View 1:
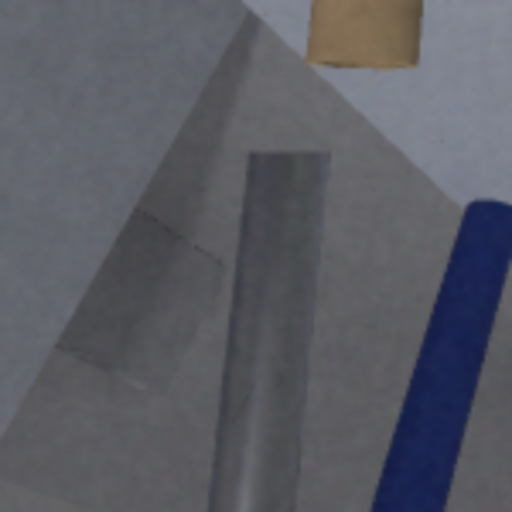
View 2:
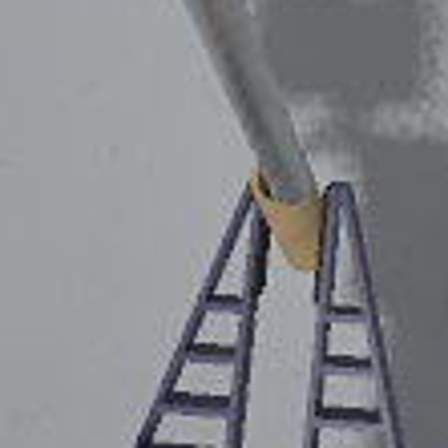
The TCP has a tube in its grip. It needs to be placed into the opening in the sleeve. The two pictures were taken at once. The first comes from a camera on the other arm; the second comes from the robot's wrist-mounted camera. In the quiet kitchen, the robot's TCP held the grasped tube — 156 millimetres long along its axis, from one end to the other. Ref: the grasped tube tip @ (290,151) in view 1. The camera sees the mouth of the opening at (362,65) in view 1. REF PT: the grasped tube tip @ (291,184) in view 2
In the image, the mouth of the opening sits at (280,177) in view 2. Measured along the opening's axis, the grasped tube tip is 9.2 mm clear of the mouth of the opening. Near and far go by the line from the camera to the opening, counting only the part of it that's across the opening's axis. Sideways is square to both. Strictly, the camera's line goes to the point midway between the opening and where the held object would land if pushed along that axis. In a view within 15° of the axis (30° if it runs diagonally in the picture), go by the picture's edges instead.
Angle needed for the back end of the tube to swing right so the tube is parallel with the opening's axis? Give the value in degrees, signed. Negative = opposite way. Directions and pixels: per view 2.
0
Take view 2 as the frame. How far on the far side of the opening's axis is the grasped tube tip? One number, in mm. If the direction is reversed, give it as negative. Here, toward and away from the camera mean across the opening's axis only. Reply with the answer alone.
-6
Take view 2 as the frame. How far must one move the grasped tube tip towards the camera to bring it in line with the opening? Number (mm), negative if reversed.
-6
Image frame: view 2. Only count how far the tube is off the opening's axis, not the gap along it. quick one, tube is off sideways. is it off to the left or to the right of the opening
to the right
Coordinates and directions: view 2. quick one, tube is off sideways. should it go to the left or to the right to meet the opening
to the left
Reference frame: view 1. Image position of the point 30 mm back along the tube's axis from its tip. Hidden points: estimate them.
(256,471)
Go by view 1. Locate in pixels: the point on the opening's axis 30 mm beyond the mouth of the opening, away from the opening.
(335,359)
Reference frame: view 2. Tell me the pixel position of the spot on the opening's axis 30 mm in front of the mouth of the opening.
(251,110)
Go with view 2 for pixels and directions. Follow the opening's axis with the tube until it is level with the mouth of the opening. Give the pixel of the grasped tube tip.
(299,202)
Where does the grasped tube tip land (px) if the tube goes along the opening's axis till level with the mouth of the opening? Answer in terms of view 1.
(300,61)
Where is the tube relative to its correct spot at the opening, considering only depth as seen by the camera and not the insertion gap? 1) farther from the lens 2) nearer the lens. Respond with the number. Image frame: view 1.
2
